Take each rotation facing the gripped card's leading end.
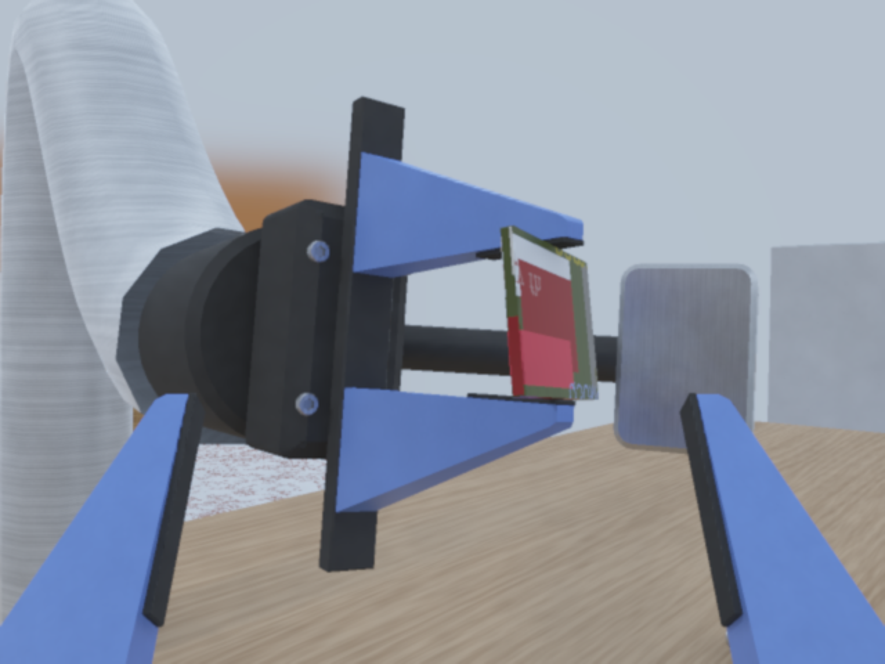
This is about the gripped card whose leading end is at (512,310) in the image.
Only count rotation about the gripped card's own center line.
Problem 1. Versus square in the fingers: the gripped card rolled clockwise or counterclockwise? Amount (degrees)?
counterclockwise, 8°

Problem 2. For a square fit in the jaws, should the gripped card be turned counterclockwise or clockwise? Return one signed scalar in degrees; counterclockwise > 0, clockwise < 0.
-8
